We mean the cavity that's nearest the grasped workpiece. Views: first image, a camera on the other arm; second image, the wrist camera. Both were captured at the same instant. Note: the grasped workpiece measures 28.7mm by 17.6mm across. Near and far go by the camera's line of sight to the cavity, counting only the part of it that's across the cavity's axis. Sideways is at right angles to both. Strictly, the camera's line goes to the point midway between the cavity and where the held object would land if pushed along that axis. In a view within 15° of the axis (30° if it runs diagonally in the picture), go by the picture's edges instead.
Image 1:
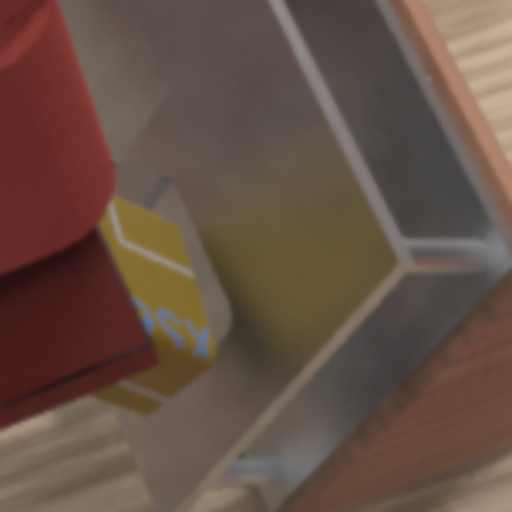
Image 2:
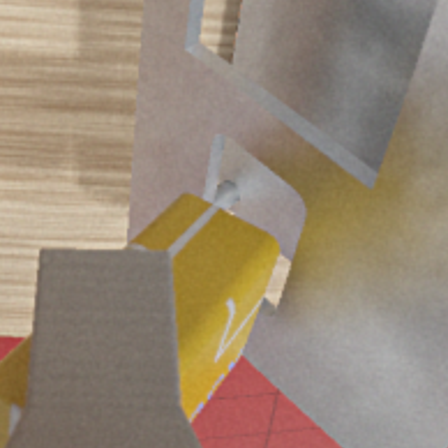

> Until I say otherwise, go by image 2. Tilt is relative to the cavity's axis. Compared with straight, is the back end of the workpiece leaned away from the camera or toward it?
Toward the camera

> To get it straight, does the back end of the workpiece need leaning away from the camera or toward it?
Away from the camera

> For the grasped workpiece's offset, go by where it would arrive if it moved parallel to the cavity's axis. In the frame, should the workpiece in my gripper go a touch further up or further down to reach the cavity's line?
up

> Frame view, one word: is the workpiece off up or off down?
down

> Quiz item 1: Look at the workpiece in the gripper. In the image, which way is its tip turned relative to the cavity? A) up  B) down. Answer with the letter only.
A

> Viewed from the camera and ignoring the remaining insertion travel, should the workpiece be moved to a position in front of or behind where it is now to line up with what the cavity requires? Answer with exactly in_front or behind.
in_front

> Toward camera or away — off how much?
7.0 mm away from the camera.
